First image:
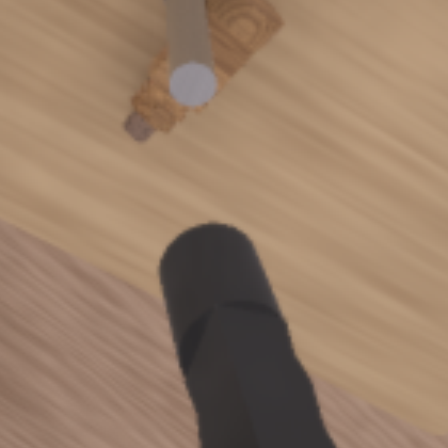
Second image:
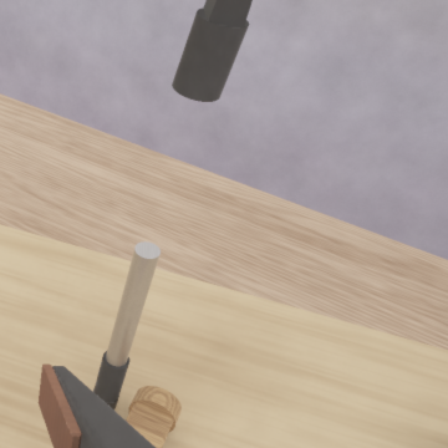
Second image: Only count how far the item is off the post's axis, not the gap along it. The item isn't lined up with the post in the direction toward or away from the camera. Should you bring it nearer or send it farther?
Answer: Farther

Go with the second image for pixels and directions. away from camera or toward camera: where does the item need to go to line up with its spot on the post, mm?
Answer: away from camera, 1.4 mm

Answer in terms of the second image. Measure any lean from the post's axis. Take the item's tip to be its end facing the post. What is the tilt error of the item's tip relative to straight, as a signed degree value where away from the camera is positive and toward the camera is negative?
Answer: -5°

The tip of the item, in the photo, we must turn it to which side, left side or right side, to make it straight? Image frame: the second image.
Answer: right

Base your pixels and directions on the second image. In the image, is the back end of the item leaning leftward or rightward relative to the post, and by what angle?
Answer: Rightward, 4°
